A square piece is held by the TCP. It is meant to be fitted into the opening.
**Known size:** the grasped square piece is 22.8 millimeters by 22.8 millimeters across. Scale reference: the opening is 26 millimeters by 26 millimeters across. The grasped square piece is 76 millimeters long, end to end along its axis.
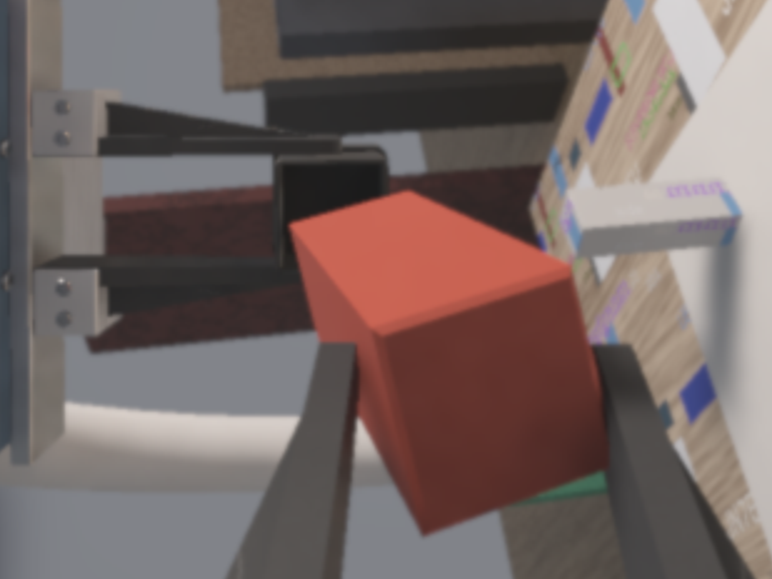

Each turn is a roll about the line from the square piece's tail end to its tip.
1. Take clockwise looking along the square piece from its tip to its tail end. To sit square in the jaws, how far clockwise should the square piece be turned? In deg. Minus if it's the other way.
-14
